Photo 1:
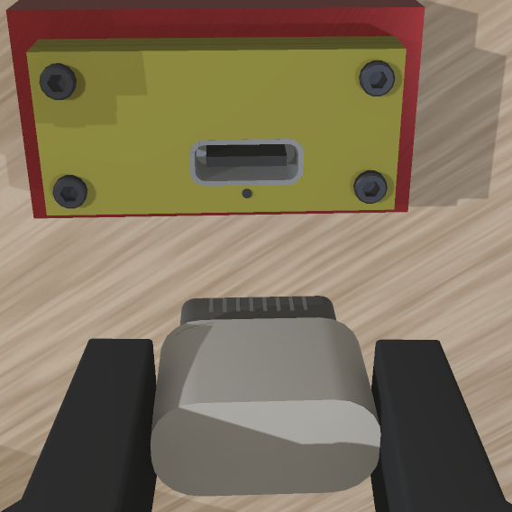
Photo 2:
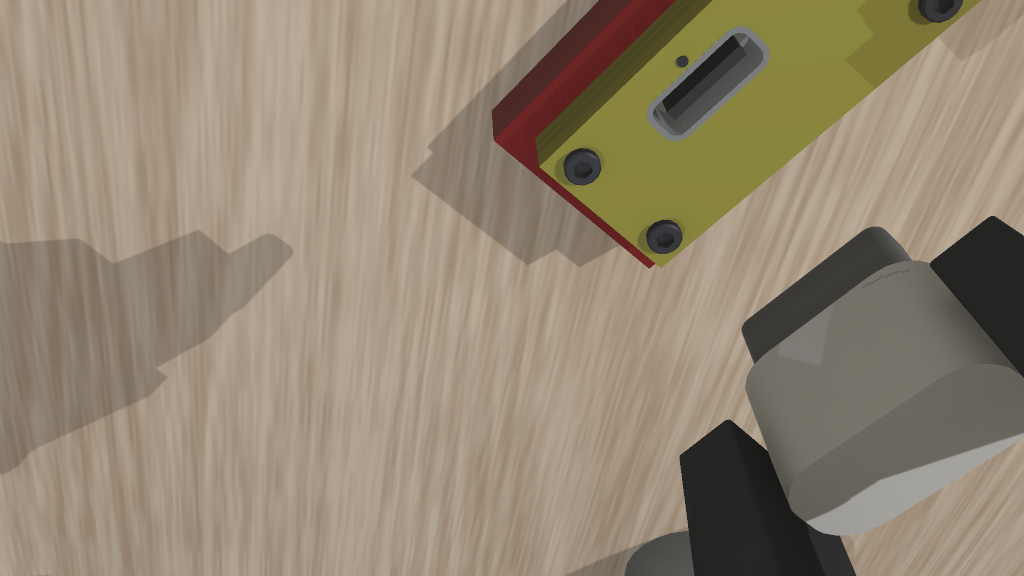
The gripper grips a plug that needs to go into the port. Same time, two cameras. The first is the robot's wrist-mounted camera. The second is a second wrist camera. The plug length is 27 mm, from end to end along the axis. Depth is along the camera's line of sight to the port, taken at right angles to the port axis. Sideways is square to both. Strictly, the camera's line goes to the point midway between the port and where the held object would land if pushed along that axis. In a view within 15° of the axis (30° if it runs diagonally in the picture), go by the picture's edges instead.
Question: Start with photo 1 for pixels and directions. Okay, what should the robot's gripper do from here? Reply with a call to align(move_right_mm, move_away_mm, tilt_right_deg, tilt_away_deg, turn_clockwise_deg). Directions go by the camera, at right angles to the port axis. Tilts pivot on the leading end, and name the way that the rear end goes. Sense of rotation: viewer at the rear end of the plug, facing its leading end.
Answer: align(0.1, 0.0, 0, 0, 0)
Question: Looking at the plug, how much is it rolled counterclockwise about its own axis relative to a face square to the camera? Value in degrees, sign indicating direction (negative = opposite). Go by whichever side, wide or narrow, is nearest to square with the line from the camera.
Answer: -3
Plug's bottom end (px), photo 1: [257, 319]
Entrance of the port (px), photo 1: [246, 162]
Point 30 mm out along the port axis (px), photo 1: [251, 222]
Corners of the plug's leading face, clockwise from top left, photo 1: [180, 297], [333, 294], [331, 340], [183, 343]
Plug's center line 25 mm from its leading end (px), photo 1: [265, 435]
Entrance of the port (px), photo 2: [707, 85]
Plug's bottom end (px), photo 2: [820, 292]
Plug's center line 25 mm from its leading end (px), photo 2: [900, 438]
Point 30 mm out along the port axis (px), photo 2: [750, 165]
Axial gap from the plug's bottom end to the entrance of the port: 62.9 mm
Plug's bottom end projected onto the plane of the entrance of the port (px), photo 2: [707, 85]
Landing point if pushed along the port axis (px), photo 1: [245, 162]
